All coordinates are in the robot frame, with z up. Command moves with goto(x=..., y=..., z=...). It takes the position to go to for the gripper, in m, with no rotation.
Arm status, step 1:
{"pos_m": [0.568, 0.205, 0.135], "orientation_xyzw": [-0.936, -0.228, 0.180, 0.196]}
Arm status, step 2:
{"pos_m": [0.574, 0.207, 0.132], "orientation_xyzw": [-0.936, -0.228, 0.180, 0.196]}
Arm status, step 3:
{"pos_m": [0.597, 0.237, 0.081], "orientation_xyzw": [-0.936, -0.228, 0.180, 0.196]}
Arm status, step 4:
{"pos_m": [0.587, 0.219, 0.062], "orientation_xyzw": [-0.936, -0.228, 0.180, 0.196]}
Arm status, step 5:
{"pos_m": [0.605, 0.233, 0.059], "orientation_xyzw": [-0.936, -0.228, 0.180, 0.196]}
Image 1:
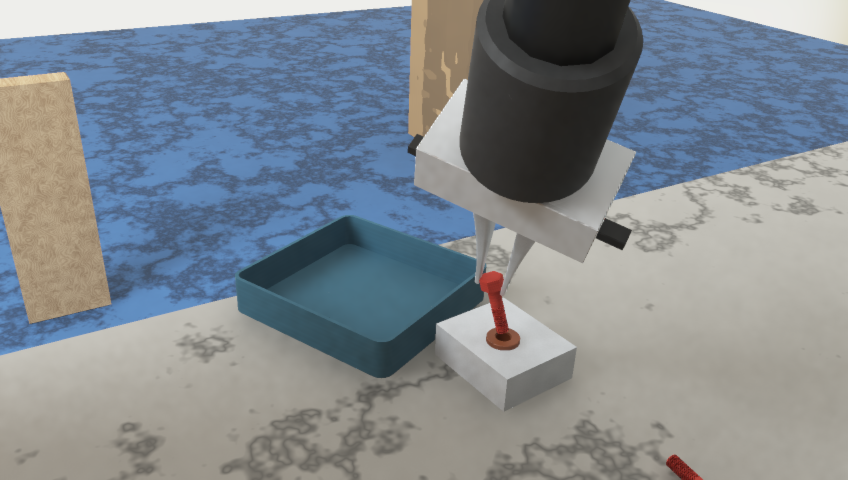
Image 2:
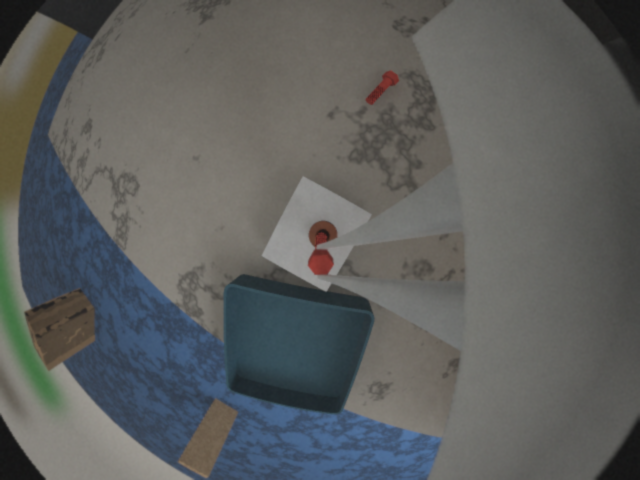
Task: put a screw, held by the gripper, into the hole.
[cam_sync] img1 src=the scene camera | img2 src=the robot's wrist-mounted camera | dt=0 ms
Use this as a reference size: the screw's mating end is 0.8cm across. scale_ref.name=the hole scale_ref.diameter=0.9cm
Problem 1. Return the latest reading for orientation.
[-0.936, -0.228, 0.180, 0.196]
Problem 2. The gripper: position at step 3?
[0.597, 0.237, 0.081]
